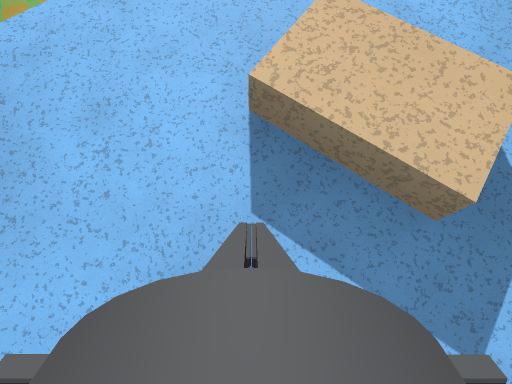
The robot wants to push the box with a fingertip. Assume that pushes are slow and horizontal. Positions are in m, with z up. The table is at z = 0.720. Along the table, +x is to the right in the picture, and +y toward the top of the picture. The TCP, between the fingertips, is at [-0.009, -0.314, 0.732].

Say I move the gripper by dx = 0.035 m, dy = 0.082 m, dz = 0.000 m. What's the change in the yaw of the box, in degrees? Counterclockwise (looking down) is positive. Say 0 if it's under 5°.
-28
